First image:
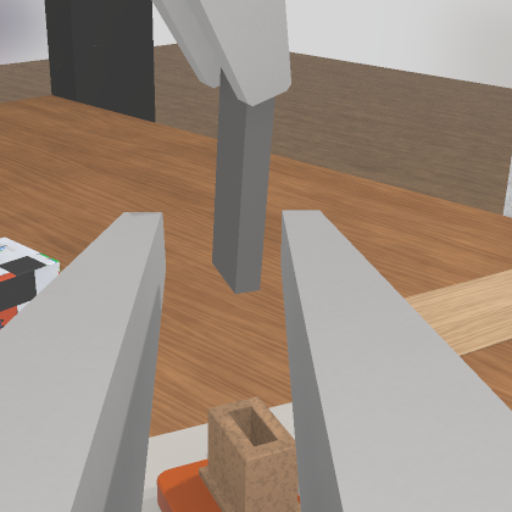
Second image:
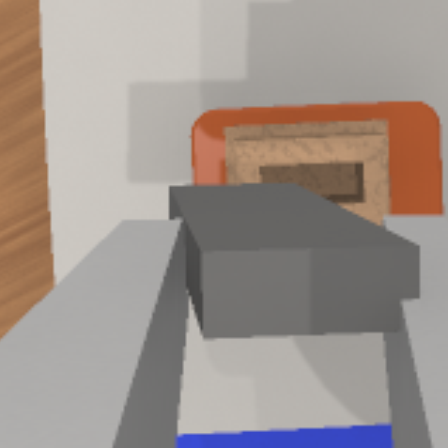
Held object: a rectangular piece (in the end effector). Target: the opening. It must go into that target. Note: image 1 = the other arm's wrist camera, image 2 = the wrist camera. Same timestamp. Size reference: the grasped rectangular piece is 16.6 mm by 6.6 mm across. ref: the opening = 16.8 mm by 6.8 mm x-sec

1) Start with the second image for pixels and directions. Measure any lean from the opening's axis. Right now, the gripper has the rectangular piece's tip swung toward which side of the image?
Left
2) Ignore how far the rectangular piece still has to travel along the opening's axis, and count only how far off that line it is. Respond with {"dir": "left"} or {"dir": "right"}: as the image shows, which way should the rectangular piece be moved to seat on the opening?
{"dir": "right"}
